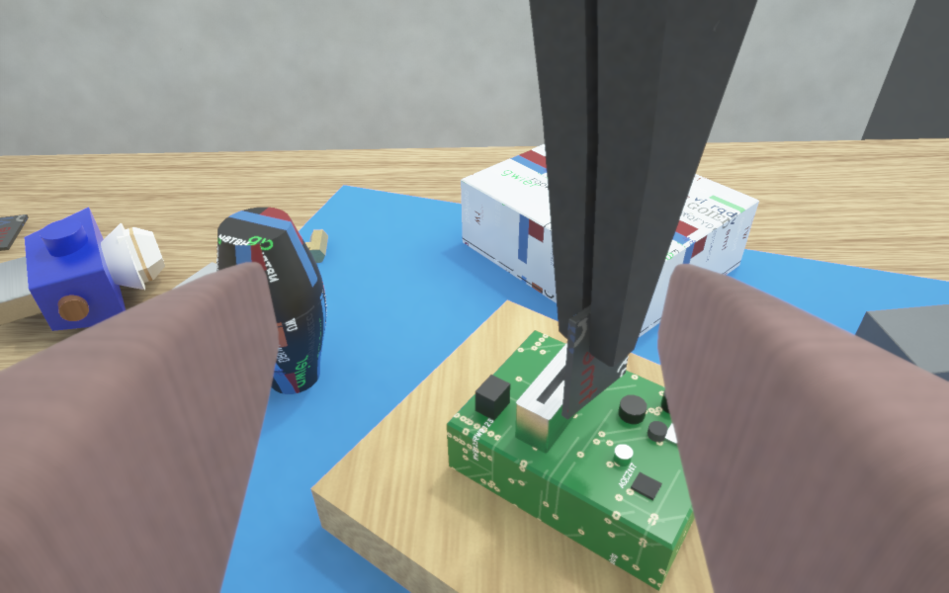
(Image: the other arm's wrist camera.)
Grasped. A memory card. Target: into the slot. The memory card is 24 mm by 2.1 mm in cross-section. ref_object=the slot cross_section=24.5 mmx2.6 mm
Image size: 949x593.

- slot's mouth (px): (562, 374)
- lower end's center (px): (594, 394)
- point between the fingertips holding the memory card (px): (595, 345)
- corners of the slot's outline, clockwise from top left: (579, 347), (587, 350), (544, 404), (535, 400)
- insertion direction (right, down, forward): [0.01, 0.78, 0.63]
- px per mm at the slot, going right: 3.7
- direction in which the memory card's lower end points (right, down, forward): [0.03, 0.80, 0.61]
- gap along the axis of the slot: 0.6 mm
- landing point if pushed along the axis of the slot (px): (594, 395)
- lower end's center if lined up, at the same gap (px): (562, 373)

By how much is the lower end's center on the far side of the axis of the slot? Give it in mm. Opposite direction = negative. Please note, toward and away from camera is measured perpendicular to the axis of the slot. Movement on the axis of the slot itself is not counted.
-5.9

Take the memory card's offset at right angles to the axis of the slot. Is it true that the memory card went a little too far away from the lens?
No

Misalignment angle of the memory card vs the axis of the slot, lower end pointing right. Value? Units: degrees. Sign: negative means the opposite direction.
1

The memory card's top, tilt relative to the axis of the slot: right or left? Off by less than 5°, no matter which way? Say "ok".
ok

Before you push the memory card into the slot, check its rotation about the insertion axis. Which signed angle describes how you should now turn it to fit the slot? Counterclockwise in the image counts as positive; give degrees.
+12°

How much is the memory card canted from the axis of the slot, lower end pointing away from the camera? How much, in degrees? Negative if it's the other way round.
-1

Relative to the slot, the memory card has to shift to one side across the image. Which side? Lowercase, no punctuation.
left
